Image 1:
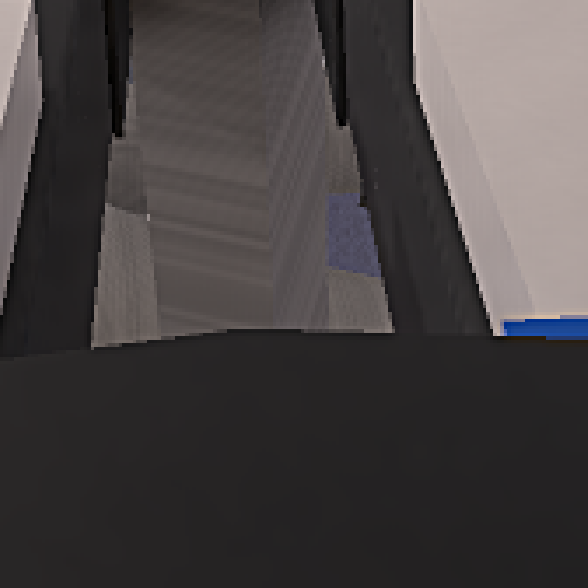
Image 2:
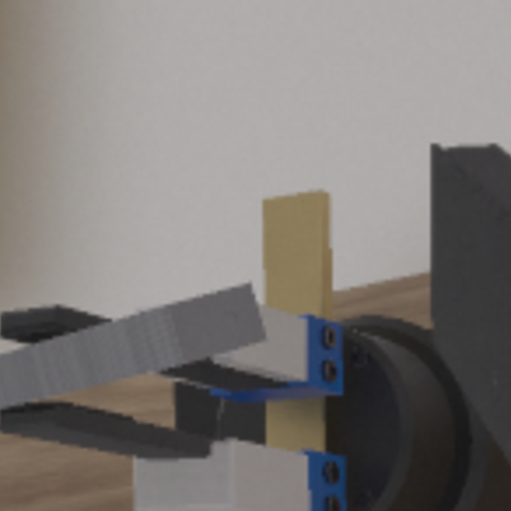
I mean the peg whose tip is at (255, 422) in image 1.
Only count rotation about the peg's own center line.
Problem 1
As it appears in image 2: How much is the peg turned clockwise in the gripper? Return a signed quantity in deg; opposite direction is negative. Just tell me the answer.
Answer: -19
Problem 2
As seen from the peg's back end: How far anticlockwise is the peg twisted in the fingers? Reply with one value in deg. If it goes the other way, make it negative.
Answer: -19
